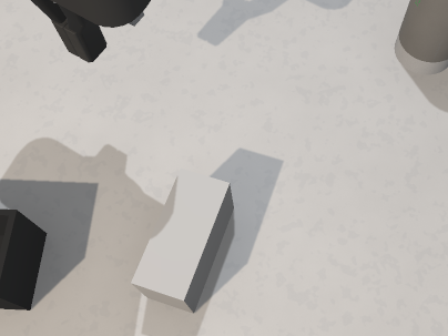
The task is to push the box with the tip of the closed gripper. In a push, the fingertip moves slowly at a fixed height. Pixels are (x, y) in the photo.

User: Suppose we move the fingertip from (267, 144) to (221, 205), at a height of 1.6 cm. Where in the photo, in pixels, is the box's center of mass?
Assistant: (187, 242)

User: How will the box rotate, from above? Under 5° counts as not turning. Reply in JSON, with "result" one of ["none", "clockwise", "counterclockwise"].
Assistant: {"result": "none"}
